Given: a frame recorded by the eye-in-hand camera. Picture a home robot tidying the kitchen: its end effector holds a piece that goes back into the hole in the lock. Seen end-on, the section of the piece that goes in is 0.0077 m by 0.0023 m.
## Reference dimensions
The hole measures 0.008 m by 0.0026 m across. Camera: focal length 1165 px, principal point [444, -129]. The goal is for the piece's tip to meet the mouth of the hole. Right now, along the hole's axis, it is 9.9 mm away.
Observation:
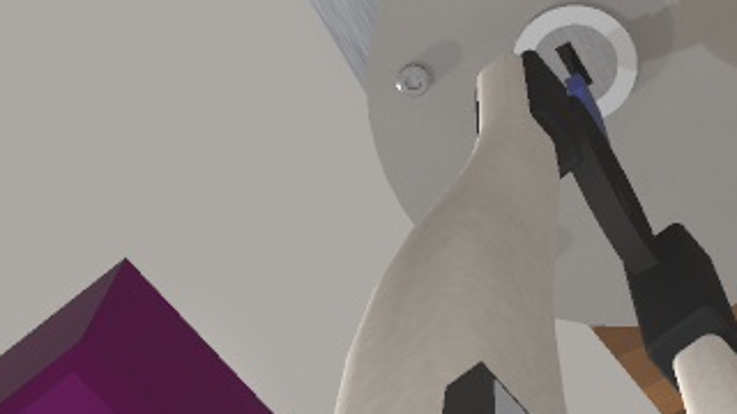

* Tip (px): [580, 88]
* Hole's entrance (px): [574, 65]
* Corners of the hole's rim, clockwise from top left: [554, 48], [569, 40], [593, 82], [579, 90]
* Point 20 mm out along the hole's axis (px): [587, 115]
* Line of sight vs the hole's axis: 21°
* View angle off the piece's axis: 22°
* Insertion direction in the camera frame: [0.02, -0.19, 0.98]
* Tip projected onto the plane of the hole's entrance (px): [574, 65]

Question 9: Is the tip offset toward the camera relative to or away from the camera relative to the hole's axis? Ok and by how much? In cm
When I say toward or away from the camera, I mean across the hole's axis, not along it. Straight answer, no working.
0.0 cm

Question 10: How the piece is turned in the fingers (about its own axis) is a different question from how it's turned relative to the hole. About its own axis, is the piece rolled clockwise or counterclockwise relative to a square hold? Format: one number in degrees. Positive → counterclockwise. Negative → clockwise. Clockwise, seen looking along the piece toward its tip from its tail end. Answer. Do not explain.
-10

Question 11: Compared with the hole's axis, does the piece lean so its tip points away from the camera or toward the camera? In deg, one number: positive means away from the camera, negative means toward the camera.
0

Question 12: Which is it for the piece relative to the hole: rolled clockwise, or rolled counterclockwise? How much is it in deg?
0°
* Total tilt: 0°
